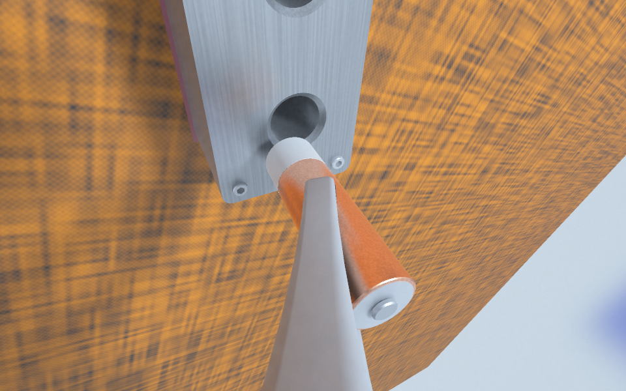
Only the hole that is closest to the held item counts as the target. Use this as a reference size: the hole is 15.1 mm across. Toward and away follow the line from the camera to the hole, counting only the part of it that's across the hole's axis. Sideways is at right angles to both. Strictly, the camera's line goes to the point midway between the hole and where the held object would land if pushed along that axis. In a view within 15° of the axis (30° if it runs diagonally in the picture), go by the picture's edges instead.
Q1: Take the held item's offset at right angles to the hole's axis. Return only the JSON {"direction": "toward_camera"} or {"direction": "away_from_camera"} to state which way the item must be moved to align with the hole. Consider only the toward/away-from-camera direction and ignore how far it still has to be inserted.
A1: {"direction": "toward_camera"}
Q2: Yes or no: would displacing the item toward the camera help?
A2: Yes
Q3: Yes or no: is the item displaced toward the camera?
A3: No
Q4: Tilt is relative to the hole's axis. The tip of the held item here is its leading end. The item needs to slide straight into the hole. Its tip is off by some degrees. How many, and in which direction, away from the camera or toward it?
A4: 5.0 degrees, away from the camera.
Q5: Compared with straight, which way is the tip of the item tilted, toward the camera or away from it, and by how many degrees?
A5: Away from the camera, 5.0°
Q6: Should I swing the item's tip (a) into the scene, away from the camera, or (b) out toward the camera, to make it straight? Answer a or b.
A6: b
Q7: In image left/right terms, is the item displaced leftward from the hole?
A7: Yes
